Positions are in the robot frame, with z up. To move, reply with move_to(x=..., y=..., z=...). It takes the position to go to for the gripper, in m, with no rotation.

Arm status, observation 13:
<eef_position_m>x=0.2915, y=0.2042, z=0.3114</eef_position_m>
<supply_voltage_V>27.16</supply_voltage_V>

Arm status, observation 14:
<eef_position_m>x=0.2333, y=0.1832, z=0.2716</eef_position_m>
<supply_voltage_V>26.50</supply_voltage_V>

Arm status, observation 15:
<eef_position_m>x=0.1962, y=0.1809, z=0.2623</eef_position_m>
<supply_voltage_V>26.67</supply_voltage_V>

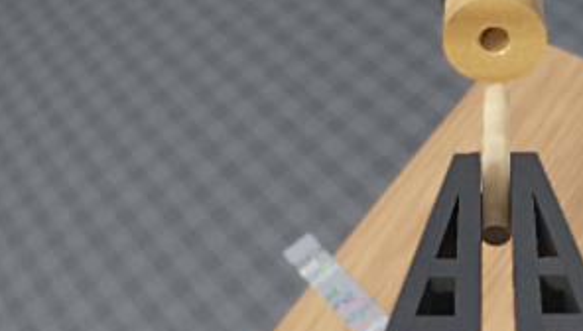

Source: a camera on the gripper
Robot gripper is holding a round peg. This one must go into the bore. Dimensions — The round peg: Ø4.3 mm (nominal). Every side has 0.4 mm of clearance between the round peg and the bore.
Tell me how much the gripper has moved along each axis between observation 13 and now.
x=-0.0953, y=-0.0233, z=-0.0491
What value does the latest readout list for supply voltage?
26.67 V
